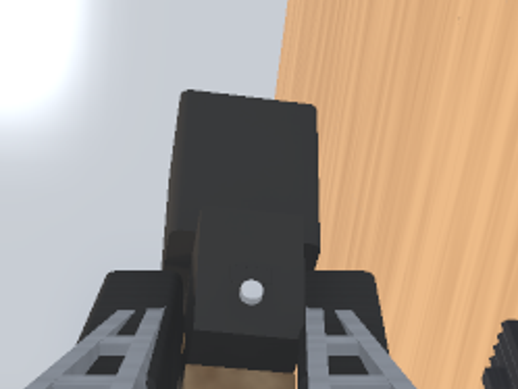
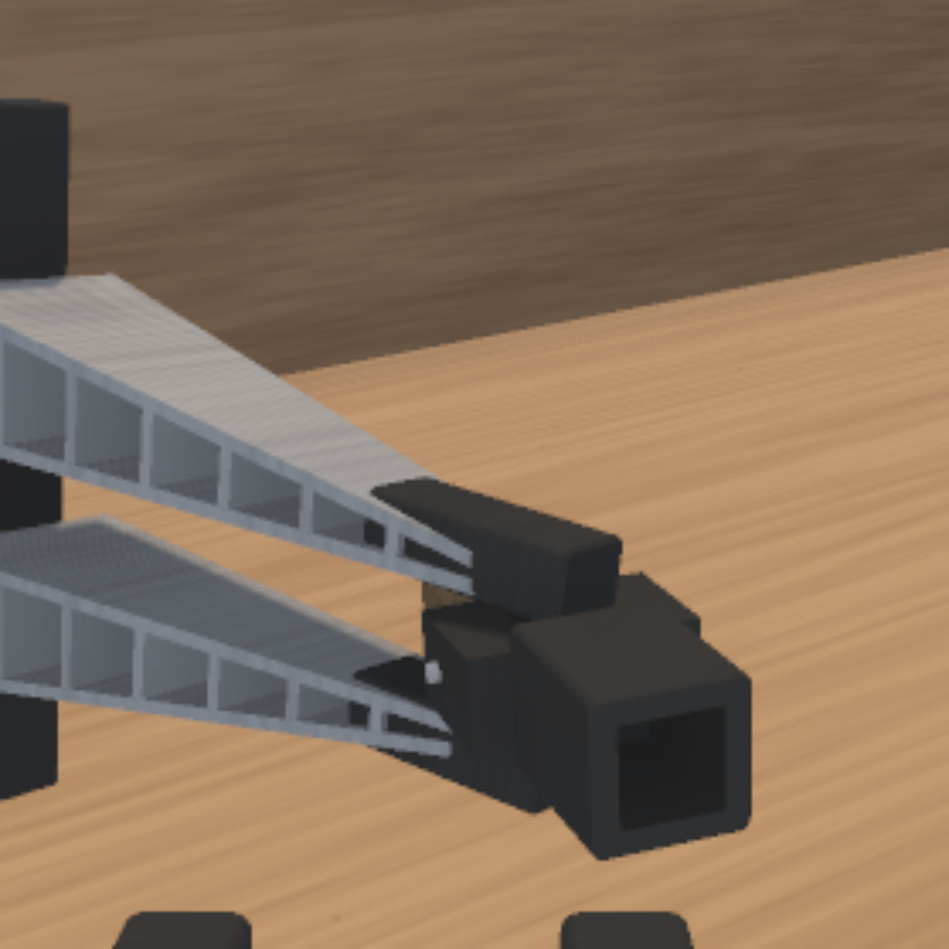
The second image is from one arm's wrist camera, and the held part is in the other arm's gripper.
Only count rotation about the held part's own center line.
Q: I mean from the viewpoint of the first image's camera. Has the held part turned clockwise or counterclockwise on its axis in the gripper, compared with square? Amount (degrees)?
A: Clockwise, 10 degrees
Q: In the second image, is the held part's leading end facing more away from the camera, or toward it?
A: Toward
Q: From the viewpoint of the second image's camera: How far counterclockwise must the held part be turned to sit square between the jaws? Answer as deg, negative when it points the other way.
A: -10
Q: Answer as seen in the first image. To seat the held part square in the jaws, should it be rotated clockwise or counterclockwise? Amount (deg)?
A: Counterclockwise, 10 degrees
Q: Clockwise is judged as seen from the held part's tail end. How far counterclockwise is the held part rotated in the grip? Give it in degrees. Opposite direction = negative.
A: -10
